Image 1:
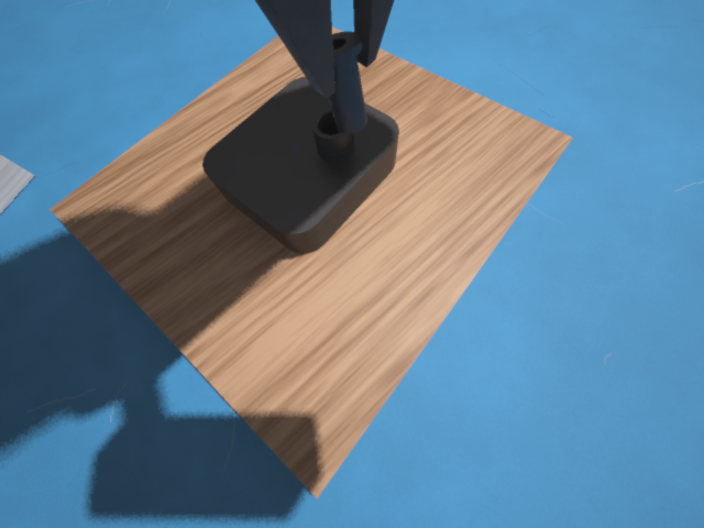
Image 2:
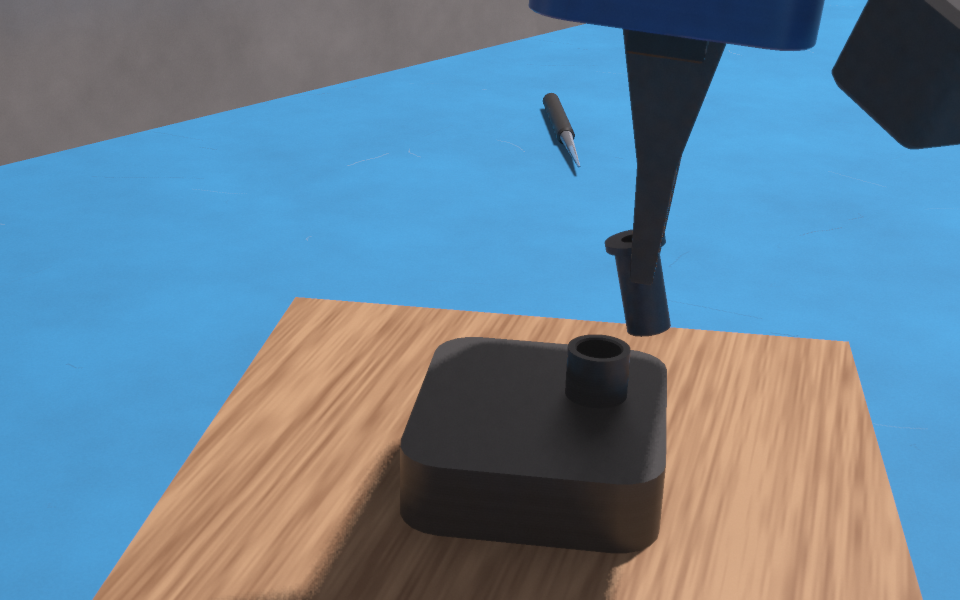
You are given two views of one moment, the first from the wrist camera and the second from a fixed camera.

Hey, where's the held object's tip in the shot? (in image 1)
(352, 123)

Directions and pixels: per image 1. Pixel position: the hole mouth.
(332, 122)

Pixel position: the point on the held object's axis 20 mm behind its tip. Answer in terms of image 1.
(337, 58)

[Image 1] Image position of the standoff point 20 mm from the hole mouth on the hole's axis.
(324, 70)

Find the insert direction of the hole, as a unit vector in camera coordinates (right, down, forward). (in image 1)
[0.06, 0.37, 0.93]

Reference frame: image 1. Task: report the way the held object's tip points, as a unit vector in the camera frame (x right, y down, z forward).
[0.20, 0.52, 0.83]

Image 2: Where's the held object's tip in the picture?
(648, 328)

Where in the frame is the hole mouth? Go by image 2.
(599, 347)

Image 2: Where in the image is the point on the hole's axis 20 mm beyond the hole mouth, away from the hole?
(604, 274)

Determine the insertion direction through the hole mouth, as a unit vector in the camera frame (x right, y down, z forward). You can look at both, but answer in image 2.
[-0.03, 0.92, 0.40]

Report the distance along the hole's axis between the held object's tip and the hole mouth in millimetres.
7.4 mm

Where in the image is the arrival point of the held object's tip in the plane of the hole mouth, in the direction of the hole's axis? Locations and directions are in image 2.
(646, 354)

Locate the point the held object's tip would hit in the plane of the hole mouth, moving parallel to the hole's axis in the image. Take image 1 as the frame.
(353, 140)

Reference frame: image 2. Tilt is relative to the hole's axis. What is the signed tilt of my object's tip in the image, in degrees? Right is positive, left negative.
13°

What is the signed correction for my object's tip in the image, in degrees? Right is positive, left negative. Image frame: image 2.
-13°

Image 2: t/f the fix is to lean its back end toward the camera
true

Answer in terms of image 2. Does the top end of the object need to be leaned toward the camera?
Yes

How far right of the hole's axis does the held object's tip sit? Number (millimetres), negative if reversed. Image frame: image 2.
11.9

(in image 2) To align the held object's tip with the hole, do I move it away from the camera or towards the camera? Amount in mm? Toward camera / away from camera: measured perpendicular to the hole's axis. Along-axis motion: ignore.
away, 2.0 mm

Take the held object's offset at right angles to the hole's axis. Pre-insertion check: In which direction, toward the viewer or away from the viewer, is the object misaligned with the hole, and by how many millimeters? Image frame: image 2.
Toward the viewer, 2.0 mm
